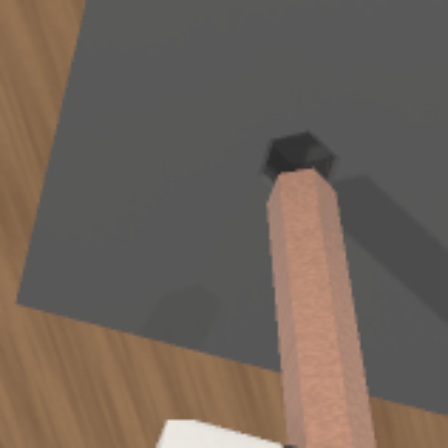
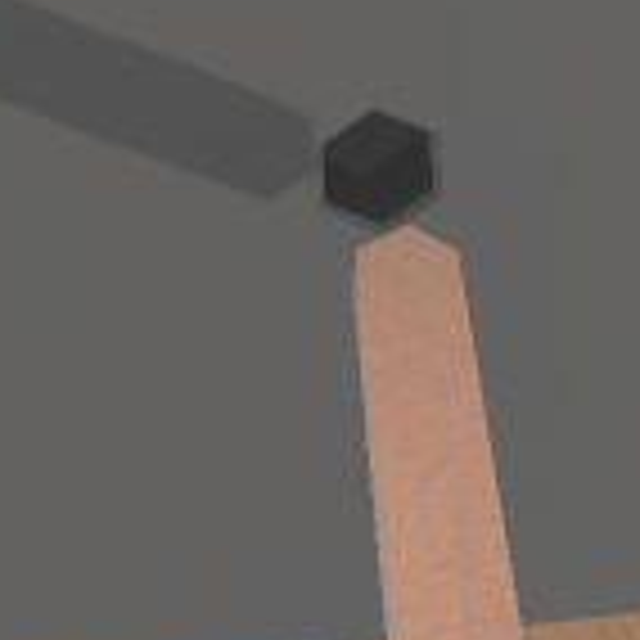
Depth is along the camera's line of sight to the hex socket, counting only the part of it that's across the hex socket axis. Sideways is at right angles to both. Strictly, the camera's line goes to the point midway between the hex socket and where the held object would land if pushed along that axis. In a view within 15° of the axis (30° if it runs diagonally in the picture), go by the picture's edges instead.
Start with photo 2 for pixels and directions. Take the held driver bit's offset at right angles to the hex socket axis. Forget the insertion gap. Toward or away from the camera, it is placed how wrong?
Too far away from the camera
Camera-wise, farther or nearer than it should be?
Farther
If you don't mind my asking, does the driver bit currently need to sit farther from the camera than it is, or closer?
closer
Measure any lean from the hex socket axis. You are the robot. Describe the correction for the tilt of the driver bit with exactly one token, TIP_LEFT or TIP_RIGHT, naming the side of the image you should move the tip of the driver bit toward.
TIP_LEFT
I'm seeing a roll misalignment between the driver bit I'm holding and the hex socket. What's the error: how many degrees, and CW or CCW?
5° CW
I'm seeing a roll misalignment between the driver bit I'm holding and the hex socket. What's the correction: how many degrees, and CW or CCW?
5° CCW
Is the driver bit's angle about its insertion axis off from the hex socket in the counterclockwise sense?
No.
